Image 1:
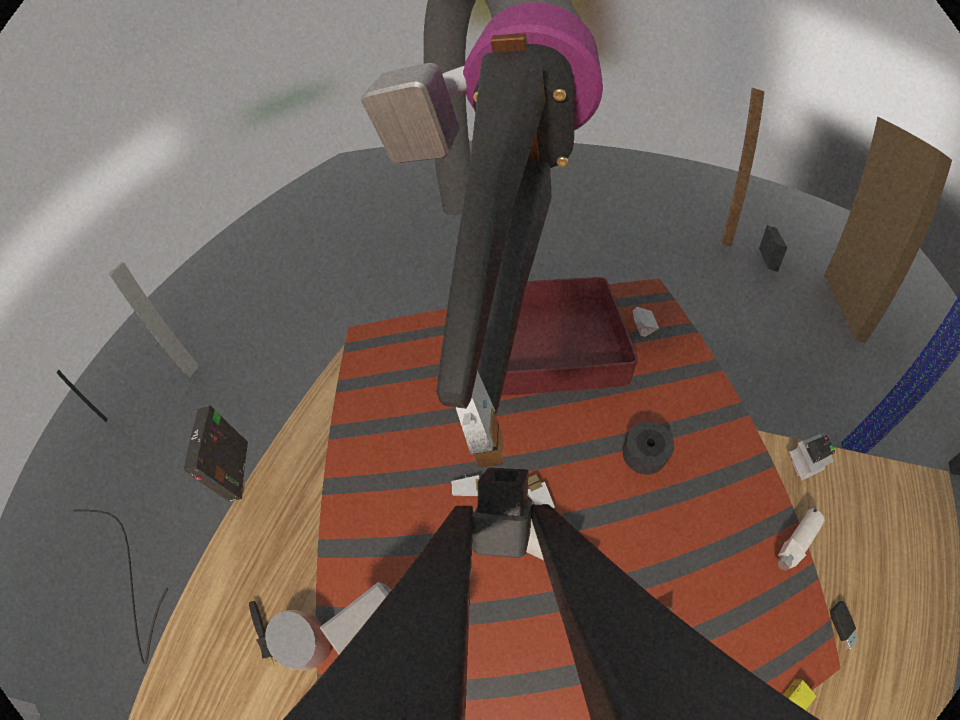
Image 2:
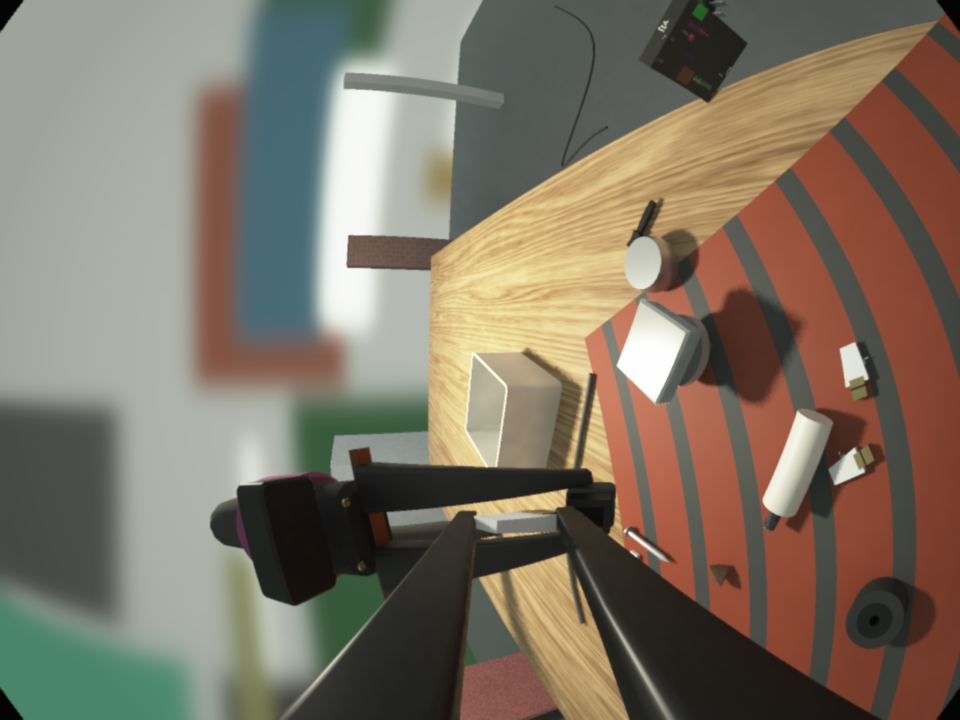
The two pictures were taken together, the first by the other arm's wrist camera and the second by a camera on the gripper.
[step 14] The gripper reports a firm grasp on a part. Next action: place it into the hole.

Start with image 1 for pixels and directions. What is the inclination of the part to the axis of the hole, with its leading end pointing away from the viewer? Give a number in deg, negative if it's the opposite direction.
31

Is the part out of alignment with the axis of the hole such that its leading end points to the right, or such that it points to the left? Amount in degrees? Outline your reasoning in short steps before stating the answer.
Leading end at [492, 453]
10 mm back along its center line: [482, 427]
If it were straight, that would be at [492, 418]
The difference has a component of 9.7 px to the left
At about 3.73 px/mm, that's 9.7 / 3.73 = 2.6 mm
Its rear end leans asin(2.6 / 10) = 15° that way, so its leading end points to the right
Answer: 15° right

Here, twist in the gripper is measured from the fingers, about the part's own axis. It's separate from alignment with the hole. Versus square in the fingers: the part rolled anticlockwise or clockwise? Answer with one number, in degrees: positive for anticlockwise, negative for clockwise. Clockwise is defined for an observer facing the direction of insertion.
-7

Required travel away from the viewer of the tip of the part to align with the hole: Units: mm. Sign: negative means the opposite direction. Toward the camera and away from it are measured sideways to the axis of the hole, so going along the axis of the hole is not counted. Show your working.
Image 1: leading end at [492, 453], hole at [504, 475]
Image 2: leading end at [555, 519], hole at [588, 517]
Let g be the gap along the axis, d the offset away from image 1's camera, and s the offset to the right in image 1
s ≈ -3.7 mm
In image 1 it looks 6.1 mm out along the axis: 0.96 g + 0.29 d = 6.1
In image 2 it looks -11.1 mm across the axis (right is positive): 0.94 d + 0.33 s = -11.1
Solving: g = 9.5 mm, d = -10.5 mm
Answer: 10.5

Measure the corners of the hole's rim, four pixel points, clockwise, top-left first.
[495, 470], [519, 471], [514, 481], [488, 480]

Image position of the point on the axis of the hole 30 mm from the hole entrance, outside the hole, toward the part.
[505, 379]

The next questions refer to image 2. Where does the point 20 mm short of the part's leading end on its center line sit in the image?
[513, 522]

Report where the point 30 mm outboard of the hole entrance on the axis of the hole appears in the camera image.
[580, 547]

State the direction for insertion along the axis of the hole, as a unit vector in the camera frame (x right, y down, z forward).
[0.35, 0.11, 0.93]

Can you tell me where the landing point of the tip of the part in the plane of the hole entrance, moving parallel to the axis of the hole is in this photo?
[559, 511]

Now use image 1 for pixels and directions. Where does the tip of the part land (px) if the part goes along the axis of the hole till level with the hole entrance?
[491, 486]
